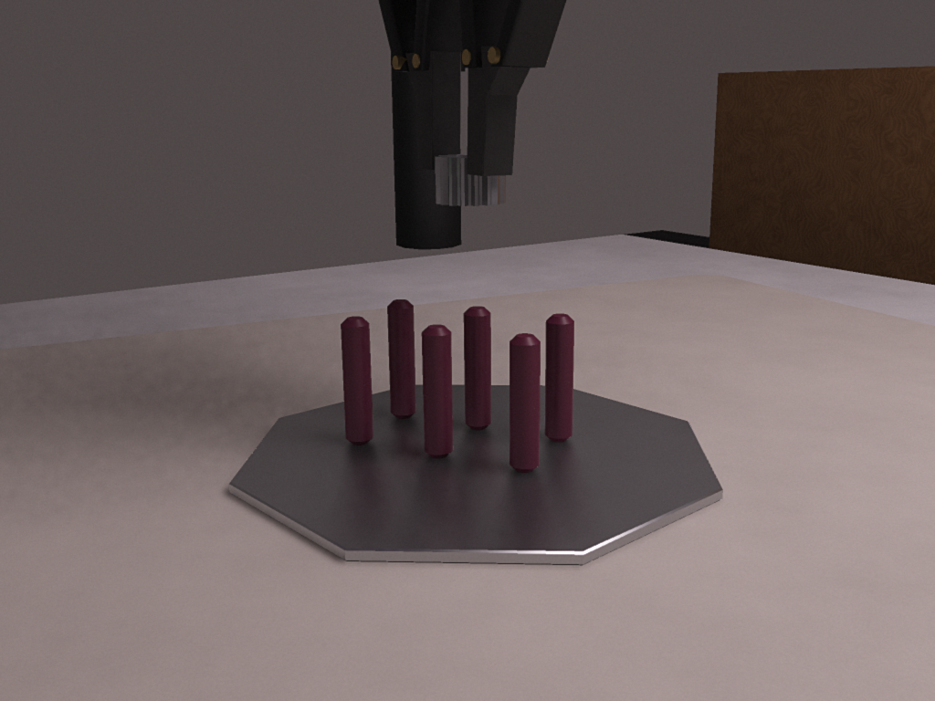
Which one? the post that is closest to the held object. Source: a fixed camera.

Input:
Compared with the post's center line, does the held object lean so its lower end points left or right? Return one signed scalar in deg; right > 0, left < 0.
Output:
0

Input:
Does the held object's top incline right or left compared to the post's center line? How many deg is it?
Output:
0 degrees

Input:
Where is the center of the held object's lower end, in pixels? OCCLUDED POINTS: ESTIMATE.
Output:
(470, 202)

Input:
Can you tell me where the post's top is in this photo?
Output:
(477, 307)

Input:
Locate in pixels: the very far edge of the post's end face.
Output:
(477, 306)

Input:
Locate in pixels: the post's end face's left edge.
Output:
(469, 307)

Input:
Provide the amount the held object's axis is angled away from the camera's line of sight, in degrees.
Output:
84

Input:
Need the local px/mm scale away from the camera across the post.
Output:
0.6

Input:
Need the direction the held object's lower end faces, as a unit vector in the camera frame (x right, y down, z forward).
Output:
[0.01, 0.97, 0.25]

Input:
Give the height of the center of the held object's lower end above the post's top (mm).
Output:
35.3

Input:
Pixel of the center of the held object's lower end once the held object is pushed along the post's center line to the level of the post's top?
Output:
(471, 306)
